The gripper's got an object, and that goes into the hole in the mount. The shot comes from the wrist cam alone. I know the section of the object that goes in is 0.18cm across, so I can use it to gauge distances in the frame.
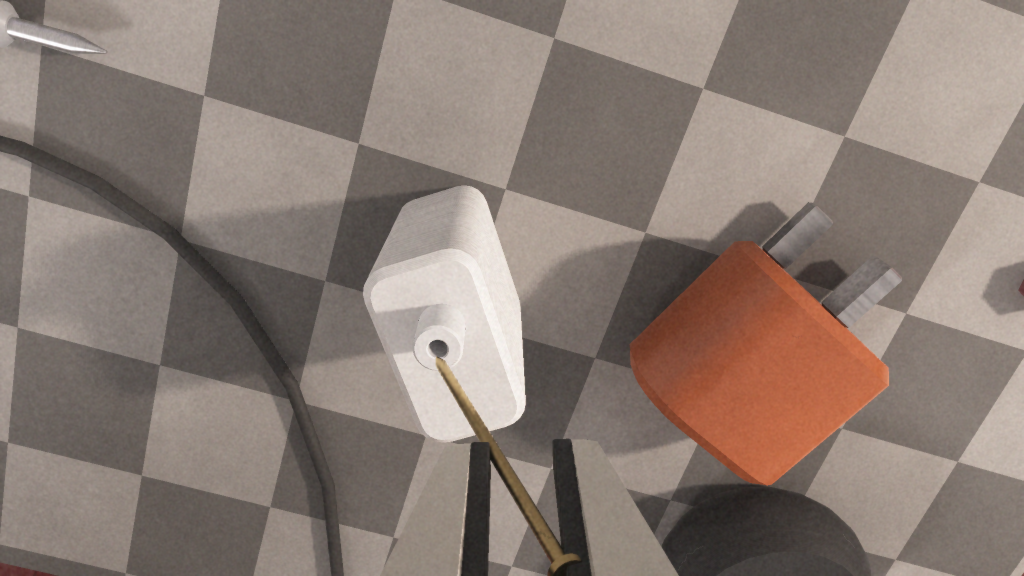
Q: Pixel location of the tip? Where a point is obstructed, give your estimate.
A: x=436, y=357

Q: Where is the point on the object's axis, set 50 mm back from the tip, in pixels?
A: x=556, y=555

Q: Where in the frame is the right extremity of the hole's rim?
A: x=447, y=351

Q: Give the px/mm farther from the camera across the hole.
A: 5.4

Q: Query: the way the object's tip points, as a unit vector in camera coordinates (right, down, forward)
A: [-0.34, -0.33, 0.88]

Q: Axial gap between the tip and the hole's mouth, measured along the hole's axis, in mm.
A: 2.2 mm

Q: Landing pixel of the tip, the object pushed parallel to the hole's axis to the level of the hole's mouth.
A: x=437, y=351

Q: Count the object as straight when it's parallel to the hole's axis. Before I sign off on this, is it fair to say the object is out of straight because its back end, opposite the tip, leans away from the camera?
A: No

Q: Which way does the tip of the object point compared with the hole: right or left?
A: Left

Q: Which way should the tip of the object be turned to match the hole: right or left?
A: Right

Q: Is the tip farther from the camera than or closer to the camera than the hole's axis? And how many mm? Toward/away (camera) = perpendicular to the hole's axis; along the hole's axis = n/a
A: farther, 0.3 mm

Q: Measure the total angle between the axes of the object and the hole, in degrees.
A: 19°
